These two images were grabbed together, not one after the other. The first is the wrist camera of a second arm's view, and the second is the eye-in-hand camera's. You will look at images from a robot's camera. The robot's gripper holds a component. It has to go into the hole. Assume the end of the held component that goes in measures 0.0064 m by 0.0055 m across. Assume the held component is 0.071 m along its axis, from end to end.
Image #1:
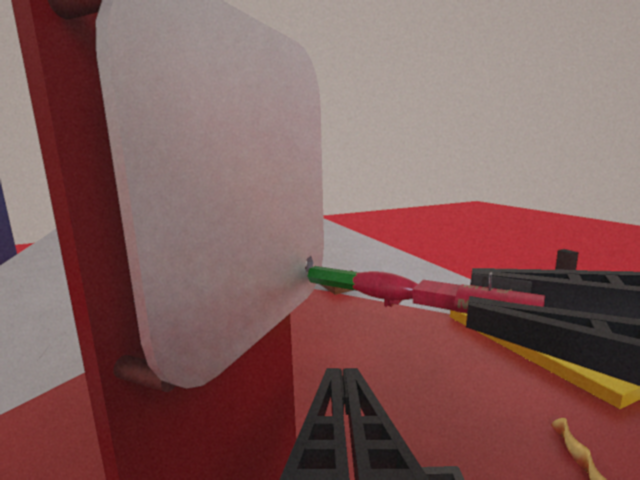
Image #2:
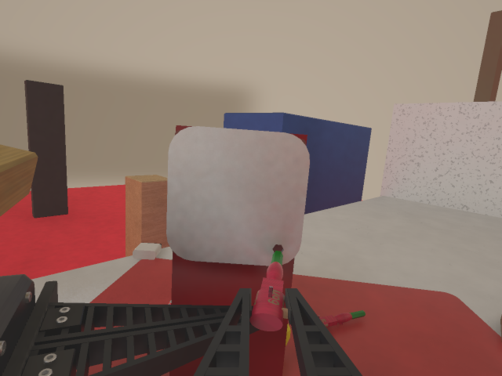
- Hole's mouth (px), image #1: [309, 265]
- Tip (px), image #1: [311, 273]
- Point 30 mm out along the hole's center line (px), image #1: [393, 274]
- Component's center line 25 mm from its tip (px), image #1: [376, 284]
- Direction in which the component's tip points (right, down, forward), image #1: [-0.84, -0.09, 0.53]
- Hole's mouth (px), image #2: [278, 249]
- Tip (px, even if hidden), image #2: [278, 254]
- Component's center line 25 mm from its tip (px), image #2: [275, 271]
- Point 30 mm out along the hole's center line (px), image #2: [283, 271]
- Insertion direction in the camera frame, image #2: [0.00, -0.17, 0.98]
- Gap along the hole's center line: 0.6 mm
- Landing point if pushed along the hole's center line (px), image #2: [278, 254]
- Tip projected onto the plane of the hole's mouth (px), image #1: [309, 273]

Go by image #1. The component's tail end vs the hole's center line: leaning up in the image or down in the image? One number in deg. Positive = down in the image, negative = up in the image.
2

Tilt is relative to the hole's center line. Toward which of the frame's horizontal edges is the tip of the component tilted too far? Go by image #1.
Toward the top edge

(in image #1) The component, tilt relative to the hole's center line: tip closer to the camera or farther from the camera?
Farther

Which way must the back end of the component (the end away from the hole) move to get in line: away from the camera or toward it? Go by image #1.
Away from the camera

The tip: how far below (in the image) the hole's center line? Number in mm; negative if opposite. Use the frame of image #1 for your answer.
3.0

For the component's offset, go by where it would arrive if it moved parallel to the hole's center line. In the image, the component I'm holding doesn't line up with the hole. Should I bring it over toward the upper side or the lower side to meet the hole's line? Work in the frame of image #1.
upper

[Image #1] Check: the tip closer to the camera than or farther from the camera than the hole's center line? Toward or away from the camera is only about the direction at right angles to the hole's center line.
Farther
